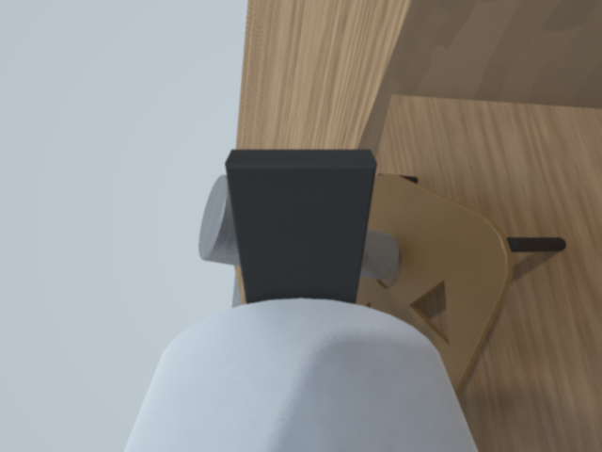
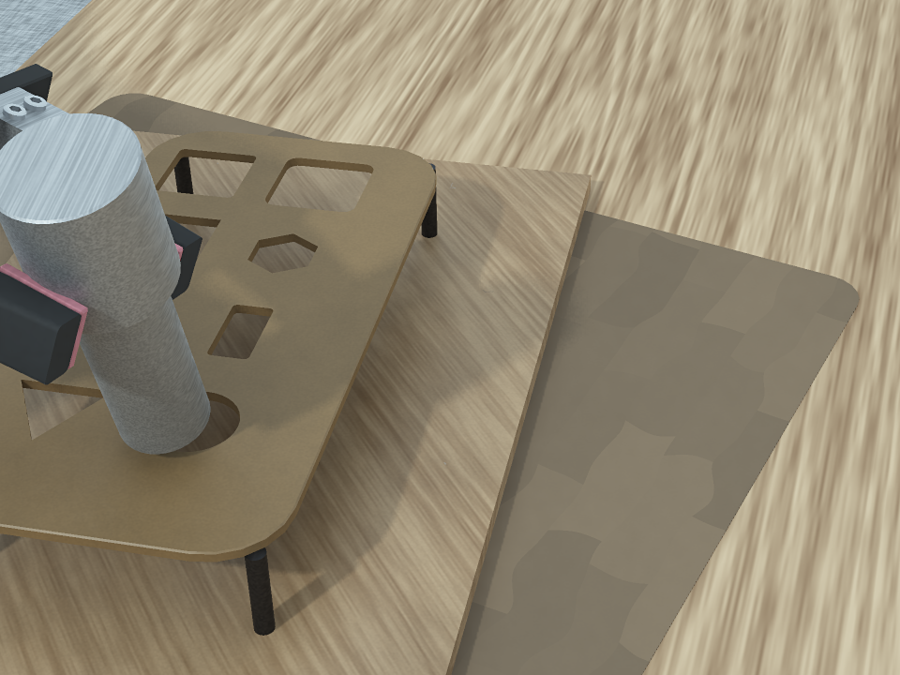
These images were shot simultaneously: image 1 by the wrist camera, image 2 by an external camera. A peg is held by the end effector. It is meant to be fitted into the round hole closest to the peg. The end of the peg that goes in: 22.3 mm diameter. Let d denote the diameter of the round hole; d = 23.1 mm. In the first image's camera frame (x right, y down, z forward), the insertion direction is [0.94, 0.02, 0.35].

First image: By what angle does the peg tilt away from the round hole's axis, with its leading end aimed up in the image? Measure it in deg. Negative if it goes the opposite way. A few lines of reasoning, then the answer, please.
Leading end at (384, 257)
50 mm back along its center line: (294, 236)
If it were straight, that would be at (285, 259)
The difference has a component of 22.1 px up in the image
At about 2.39 px/mm, that's 22.1 / 2.39 = 9.2 mm
Its rear end leans asin(9.2 / 50) = 11° that way, so its leading end points down in the image
Answer: -11
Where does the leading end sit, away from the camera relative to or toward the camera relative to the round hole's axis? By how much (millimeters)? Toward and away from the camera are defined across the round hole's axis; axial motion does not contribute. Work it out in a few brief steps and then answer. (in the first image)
The first image: leading end at (384, 257), round hole at (385, 265)
The second image: leading end at (166, 421), round hole at (192, 421)
Let g be the gap along the axis, d the offset away from the first image's camera, and s the offset downward in the first image
s ≈ -4.1 mm
In the first image it looks 0.2 mm out along the axis: 0.82 g + 0.58 d + 0.01 s = 0.2
In the second image it looks -6.1 mm across the axis (right is positive): 0.99 d - 0.1 s = -6.1
Solving: g = 4.9 mm, d = -6.6 mm
Answer: Toward, 6.6 mm
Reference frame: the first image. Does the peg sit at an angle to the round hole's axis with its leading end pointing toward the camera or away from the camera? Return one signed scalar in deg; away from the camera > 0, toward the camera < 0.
9
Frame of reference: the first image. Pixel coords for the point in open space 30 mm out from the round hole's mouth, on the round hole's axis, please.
(331, 267)
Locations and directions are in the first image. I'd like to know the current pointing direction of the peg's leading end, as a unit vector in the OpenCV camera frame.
[0.86, 0.22, 0.46]
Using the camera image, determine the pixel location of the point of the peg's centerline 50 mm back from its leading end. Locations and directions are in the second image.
(109, 280)
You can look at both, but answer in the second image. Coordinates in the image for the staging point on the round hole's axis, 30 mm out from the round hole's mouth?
(177, 321)
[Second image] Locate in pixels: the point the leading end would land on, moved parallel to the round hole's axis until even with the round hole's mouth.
(168, 437)
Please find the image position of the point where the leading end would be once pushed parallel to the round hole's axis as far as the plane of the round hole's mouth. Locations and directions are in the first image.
(392, 256)
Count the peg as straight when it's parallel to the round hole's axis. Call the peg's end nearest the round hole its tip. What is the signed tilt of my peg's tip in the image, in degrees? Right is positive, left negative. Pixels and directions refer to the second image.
8°
